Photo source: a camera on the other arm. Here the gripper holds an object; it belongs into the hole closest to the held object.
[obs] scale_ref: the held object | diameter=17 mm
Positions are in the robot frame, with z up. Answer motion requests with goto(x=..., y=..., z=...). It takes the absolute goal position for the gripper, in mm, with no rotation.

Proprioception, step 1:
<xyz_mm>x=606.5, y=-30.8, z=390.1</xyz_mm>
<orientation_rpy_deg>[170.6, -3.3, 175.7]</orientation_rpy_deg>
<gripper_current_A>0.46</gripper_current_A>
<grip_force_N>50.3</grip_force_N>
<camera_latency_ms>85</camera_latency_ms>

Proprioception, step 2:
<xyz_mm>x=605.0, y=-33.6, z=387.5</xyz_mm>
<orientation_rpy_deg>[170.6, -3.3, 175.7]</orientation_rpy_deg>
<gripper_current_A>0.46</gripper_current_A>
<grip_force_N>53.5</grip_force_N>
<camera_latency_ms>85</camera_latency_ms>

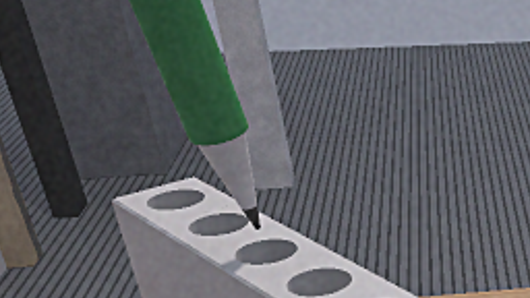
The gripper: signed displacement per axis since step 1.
x=-1.5, y=-2.8, z=-2.6
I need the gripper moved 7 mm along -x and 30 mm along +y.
goto(x=598.0, y=-3.6, z=387.5)
